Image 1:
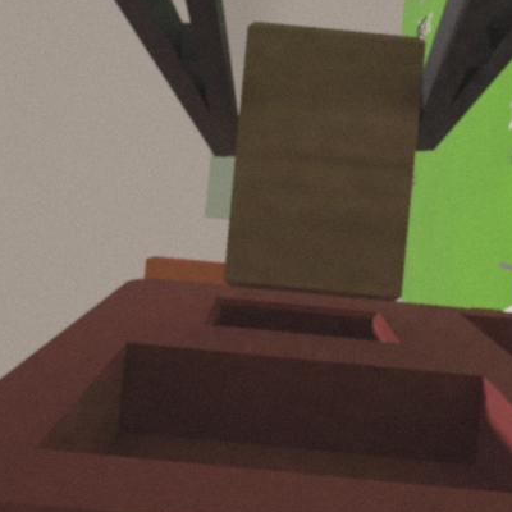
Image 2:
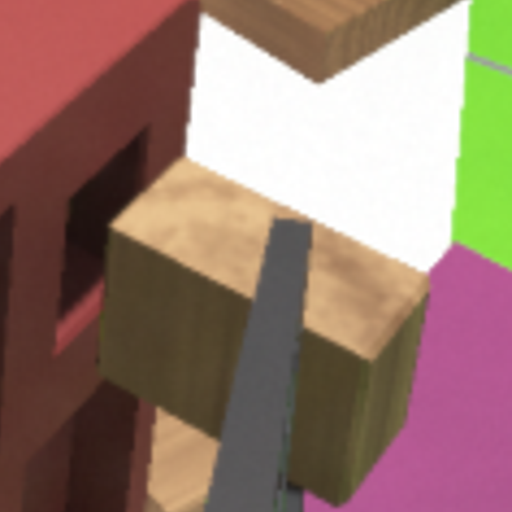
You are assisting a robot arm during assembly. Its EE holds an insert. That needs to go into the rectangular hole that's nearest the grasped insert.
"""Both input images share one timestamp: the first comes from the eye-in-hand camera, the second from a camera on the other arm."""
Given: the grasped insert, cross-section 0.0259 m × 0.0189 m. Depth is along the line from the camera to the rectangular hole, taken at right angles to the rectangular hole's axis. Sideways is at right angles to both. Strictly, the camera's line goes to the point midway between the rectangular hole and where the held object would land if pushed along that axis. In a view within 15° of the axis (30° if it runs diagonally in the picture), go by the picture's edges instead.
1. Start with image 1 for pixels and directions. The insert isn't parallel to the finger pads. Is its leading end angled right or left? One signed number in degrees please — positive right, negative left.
-7
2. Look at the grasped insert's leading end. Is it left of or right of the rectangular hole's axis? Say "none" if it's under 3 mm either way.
none
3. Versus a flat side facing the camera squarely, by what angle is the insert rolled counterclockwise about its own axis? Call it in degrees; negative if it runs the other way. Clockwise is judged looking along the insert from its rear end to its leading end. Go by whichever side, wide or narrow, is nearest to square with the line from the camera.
3
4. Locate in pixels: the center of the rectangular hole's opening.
[299, 317]
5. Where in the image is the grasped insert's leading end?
[309, 284]
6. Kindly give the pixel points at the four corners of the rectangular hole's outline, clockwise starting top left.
[221, 298], [373, 312], [391, 340], [210, 323]
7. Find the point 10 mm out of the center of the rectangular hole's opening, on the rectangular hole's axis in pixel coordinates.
[305, 254]
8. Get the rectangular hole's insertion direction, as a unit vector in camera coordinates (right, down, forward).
[-0.10, 1.00, 0.00]
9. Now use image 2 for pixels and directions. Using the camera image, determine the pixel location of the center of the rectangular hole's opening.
[102, 239]
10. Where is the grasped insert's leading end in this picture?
[135, 261]
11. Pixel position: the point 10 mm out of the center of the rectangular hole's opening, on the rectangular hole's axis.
[163, 271]
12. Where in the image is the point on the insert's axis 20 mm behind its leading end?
[262, 327]
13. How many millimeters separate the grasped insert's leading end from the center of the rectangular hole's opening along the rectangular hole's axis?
5.4 mm
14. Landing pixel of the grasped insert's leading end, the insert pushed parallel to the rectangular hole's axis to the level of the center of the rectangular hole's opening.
[103, 244]
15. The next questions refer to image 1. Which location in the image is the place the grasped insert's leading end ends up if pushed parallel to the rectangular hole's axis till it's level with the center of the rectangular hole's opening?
[305, 318]
